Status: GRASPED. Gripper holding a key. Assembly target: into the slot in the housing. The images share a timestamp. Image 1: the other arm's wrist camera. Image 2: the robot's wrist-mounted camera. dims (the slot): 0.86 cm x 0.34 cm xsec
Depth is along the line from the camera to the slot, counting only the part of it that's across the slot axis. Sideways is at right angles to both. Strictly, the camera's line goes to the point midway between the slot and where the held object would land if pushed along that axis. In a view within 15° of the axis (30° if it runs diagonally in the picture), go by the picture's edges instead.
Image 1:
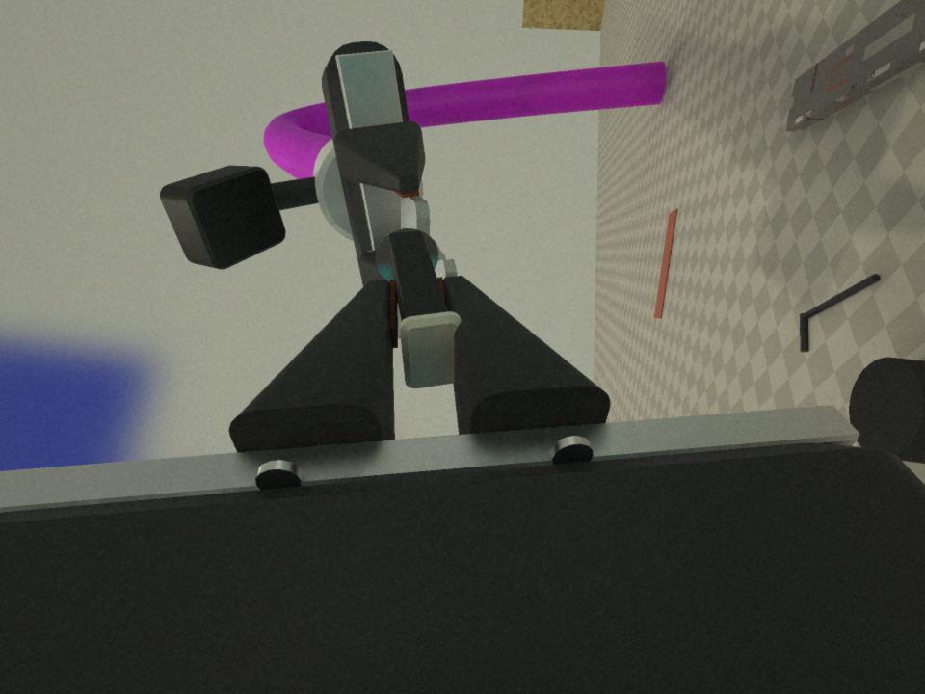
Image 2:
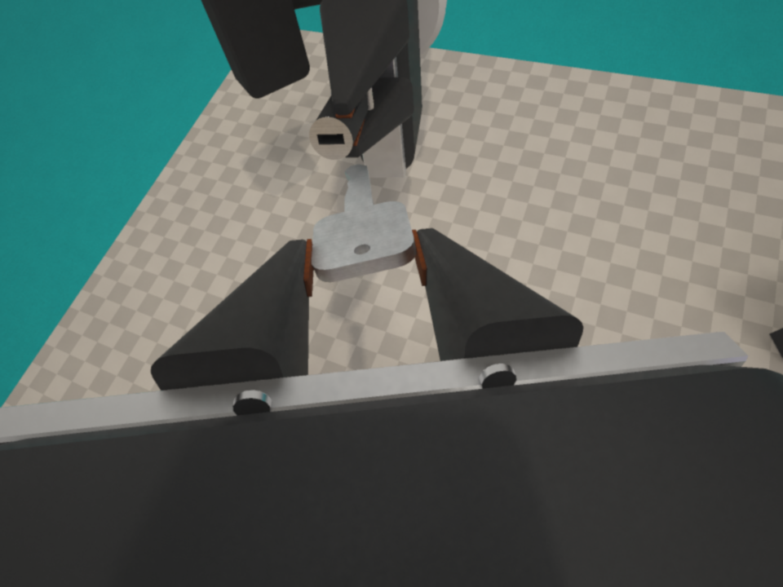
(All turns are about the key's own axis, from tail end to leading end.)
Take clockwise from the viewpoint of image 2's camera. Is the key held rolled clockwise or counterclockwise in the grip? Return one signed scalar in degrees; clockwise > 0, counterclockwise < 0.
-9

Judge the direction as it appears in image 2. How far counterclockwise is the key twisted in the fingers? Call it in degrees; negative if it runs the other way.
+9

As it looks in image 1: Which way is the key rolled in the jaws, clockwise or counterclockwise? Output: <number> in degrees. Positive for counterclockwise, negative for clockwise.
-9
